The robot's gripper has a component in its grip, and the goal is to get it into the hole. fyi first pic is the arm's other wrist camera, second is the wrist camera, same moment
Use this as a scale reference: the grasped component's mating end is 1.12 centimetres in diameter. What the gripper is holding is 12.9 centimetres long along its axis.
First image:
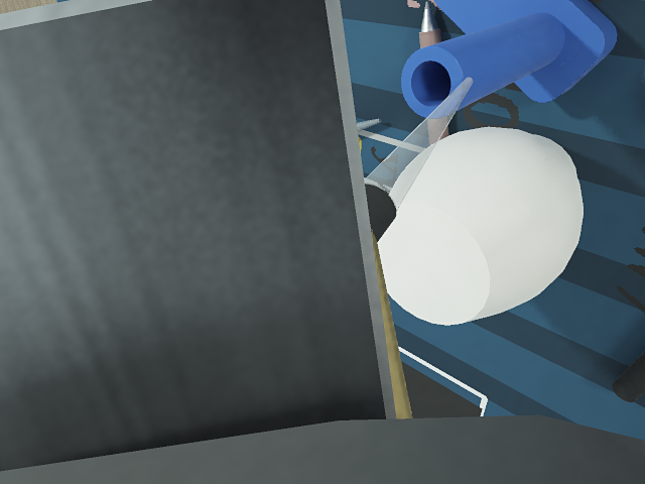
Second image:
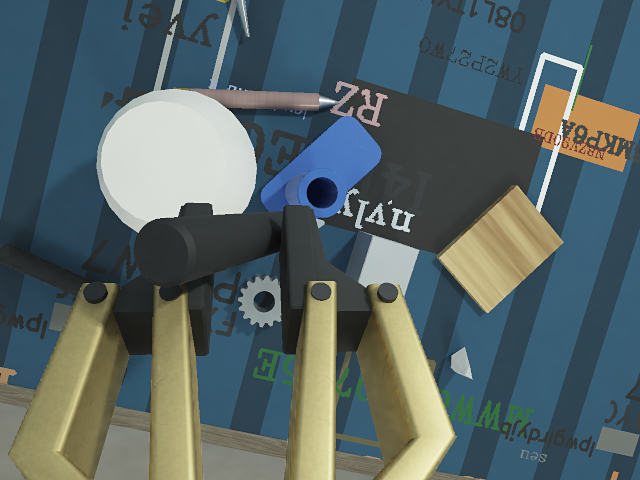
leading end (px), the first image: (469, 80)
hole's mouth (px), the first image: (430, 84)
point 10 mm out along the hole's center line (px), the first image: (412, 91)
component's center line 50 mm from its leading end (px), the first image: (380, 195)
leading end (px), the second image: (322, 222)
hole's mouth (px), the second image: (322, 192)
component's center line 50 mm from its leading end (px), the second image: (289, 229)
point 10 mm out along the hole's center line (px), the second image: (325, 193)
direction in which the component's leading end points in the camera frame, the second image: [0.24, -0.07, 0.97]
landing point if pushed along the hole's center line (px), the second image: (322, 222)
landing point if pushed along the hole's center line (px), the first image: (470, 80)

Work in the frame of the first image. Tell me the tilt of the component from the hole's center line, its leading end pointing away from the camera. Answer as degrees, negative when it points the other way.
-7

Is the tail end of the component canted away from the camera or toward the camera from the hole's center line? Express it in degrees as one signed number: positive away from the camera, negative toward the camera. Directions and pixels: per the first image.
7

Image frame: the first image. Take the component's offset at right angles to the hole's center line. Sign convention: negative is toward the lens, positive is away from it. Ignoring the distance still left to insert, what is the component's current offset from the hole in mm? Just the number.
-12.4

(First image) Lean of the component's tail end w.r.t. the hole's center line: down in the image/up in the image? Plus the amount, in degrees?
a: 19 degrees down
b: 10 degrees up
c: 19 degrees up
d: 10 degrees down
a

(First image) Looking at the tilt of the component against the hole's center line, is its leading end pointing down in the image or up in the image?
up

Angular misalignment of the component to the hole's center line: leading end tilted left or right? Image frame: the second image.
right

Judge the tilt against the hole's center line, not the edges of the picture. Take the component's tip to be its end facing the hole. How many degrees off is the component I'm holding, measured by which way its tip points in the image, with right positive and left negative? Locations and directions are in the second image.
21°

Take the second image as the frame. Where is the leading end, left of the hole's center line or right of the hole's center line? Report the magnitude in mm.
left, 0.1 mm

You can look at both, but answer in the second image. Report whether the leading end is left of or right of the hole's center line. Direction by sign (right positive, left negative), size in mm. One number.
-0.1
